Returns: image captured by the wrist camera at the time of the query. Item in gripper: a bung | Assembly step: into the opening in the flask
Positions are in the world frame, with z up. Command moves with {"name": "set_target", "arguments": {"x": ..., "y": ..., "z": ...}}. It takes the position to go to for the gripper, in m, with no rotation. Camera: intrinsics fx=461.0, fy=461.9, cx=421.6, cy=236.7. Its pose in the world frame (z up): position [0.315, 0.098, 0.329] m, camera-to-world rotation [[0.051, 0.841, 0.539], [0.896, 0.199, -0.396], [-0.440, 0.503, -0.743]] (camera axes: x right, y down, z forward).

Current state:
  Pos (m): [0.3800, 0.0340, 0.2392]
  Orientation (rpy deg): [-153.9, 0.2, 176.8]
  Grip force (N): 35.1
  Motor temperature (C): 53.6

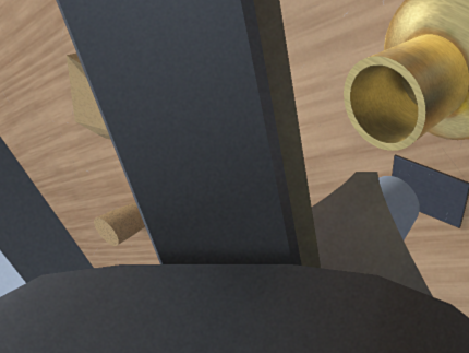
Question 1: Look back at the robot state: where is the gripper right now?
[0.3800, 0.0340, 0.2392]
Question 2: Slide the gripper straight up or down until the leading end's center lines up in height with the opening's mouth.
{"name": "set_target", "arguments": {"x": 0.3800, "y": 0.0340, "z": 0.2335}}
